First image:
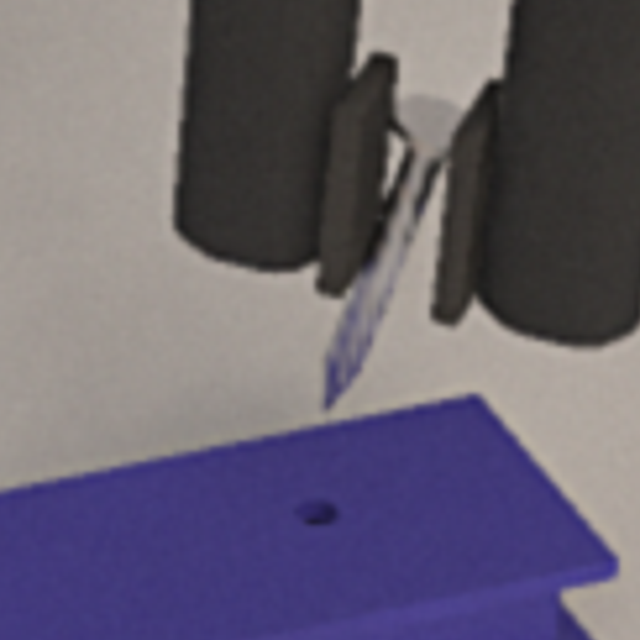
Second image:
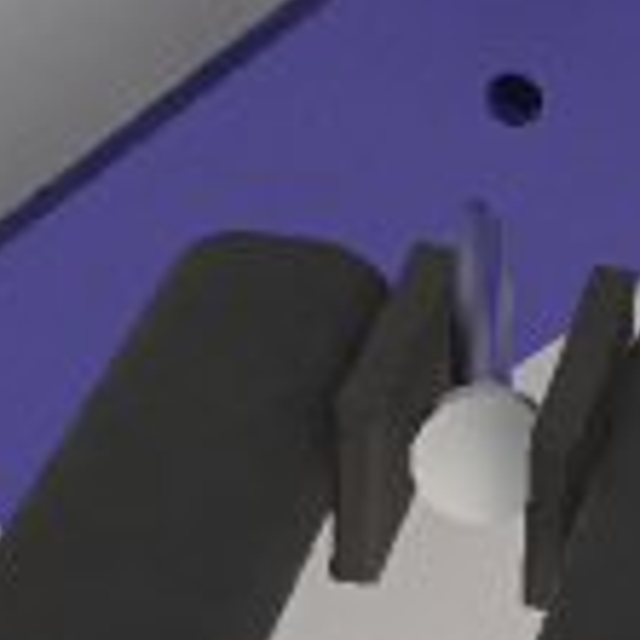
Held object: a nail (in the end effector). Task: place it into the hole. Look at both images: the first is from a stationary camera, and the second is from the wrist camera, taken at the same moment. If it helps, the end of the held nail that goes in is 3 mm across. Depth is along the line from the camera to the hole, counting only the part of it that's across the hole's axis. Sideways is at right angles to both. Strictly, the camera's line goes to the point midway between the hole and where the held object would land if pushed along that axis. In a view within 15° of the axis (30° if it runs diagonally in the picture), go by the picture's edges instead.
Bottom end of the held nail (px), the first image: (324, 410)
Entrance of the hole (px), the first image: (316, 512)
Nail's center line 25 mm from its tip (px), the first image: (431, 139)
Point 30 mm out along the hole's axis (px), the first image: (351, 174)
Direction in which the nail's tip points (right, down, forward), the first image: [-0.26, 0.75, 0.60]
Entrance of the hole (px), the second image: (513, 99)
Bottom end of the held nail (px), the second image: (475, 201)
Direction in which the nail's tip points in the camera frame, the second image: [-0.09, -0.33, 0.94]
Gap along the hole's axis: 10.1 mm
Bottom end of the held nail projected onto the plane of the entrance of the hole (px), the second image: (514, 117)
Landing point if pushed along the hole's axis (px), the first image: (313, 520)
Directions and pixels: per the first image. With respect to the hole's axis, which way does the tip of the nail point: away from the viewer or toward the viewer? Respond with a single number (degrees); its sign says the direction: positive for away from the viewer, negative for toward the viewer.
1
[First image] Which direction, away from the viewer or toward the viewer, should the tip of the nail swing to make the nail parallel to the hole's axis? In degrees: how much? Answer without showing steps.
Toward, 1°
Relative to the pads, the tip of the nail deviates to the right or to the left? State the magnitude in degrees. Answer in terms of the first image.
Left, 13°
